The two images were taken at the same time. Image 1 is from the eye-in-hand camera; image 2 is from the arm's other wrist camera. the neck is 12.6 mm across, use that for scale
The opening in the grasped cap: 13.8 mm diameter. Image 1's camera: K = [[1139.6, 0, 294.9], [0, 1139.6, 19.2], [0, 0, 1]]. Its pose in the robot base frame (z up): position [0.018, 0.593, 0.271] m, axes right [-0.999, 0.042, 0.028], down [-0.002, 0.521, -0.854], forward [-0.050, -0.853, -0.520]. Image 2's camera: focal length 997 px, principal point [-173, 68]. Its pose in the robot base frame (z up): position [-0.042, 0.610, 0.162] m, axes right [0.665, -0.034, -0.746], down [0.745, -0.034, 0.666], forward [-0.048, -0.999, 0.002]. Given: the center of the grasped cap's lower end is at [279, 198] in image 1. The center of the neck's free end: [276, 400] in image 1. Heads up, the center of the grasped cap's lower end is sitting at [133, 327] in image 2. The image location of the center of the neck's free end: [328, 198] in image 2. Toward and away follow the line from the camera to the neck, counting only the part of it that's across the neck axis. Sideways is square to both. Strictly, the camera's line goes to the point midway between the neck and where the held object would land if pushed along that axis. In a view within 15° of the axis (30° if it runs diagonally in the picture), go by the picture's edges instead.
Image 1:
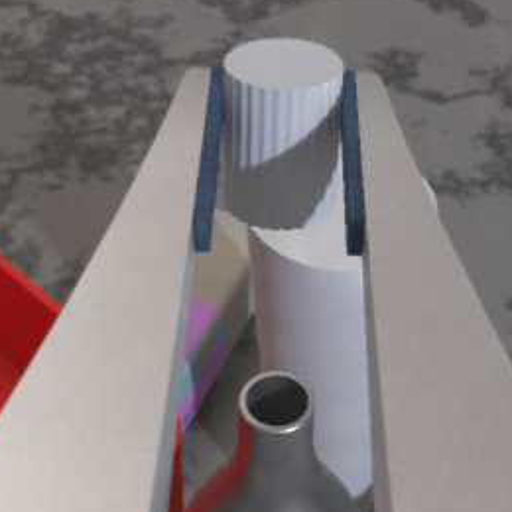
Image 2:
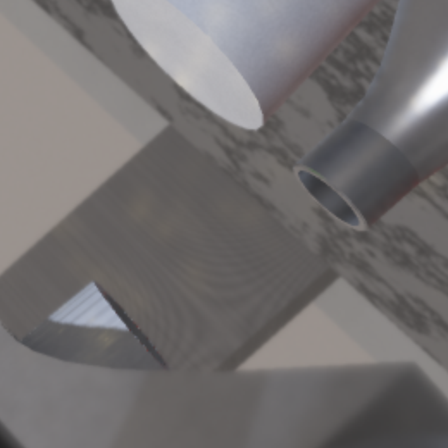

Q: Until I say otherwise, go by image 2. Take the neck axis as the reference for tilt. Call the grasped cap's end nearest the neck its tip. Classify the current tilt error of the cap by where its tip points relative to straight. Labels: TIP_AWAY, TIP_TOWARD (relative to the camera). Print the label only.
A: TIP_TOWARD
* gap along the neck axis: 31.8 mm
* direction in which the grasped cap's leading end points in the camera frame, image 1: [-0.03, 0.92, 0.40]
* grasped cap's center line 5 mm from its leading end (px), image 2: [108, 347]
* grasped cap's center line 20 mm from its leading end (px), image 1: [282, 85]
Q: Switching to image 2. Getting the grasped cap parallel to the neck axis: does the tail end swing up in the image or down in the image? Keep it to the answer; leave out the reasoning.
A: down
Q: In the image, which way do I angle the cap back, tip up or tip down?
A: Tip up
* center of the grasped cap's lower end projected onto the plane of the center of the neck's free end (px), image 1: [275, 340]
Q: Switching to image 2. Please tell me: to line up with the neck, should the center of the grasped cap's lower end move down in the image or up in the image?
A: down
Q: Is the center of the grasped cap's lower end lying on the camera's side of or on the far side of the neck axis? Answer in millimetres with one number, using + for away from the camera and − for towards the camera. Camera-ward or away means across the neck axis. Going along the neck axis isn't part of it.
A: 12.0
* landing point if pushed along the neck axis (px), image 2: [288, 189]
